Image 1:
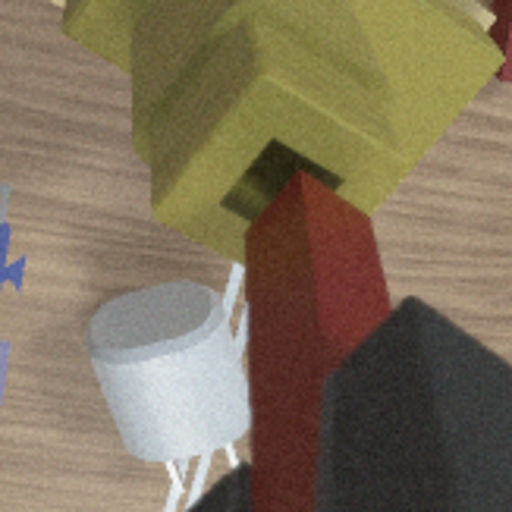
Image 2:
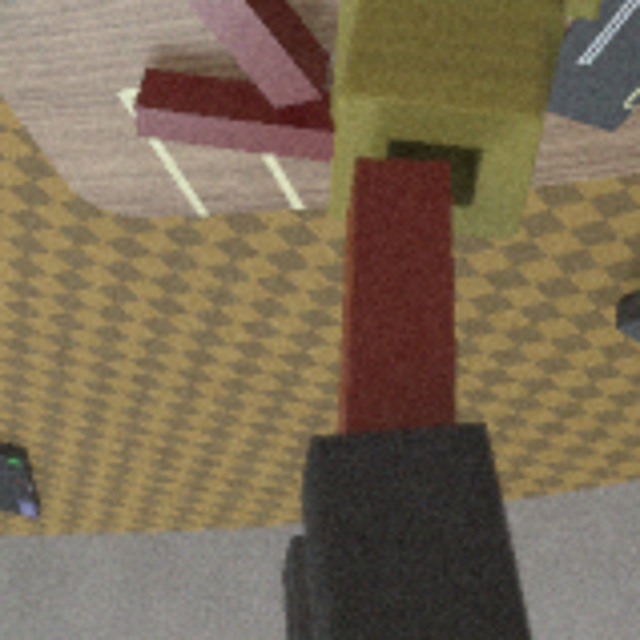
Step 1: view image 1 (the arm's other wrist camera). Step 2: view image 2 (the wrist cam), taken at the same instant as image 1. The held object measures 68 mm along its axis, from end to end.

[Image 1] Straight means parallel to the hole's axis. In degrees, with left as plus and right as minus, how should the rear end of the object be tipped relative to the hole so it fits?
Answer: -4°

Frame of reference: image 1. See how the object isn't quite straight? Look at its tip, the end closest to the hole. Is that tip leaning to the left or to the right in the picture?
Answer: Right

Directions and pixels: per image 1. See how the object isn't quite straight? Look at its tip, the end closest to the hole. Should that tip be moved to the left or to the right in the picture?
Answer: Left

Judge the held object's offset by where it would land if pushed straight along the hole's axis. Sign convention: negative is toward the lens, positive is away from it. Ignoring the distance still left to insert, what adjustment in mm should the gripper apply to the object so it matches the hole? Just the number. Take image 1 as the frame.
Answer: -2.9

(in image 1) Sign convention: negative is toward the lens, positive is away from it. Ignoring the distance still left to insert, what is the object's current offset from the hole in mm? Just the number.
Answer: 2.9

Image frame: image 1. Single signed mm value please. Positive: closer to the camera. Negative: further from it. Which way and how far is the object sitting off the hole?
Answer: -2.9

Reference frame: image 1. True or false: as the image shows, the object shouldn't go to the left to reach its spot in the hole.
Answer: False

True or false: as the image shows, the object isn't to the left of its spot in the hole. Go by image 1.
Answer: True

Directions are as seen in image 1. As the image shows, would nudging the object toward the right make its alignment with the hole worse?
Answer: Yes

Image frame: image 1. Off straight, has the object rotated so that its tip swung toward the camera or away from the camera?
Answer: Away from the camera

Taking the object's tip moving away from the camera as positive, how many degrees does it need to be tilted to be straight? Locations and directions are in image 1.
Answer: -5°
